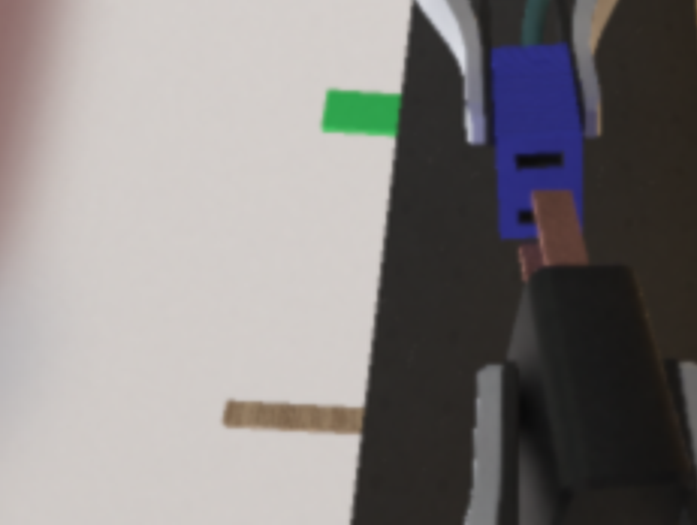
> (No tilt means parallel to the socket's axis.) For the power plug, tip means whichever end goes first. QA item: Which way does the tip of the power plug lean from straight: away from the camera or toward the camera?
The tip leans 5° toward the camera.

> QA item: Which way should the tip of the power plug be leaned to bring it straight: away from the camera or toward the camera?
The tip should be leaned 5° away from the camera.

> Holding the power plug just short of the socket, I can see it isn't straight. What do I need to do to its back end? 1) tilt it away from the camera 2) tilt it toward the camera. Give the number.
2

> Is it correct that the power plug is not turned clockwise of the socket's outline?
No

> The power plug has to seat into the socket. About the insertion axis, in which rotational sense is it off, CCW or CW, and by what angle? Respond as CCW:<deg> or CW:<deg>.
CW:10

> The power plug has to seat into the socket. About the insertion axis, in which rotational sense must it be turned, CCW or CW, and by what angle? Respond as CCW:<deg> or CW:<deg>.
CCW:10

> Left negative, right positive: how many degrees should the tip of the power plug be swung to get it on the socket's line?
5°

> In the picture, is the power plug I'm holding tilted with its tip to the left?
Yes

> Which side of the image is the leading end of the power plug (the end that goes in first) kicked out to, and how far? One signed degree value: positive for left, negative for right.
5°

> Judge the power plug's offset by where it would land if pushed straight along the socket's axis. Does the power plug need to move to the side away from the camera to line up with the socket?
Yes

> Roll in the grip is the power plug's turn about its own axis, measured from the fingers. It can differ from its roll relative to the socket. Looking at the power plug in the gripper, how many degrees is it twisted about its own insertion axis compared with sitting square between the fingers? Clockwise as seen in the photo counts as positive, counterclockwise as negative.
11°

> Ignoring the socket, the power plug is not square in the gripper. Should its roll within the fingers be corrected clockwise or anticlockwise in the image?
Anticlockwise
